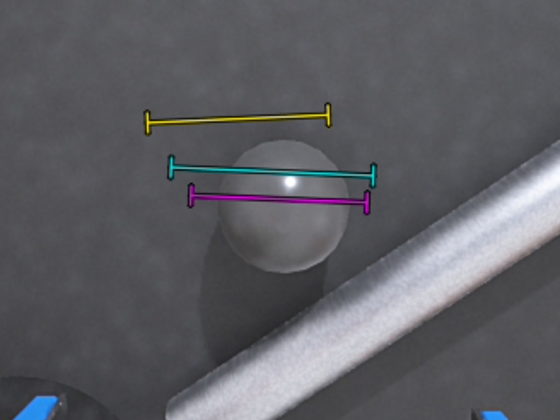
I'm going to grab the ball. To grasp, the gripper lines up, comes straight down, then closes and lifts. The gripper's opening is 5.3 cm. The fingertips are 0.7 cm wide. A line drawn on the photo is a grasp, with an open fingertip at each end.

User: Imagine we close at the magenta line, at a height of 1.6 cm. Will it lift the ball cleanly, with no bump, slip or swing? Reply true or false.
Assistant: true
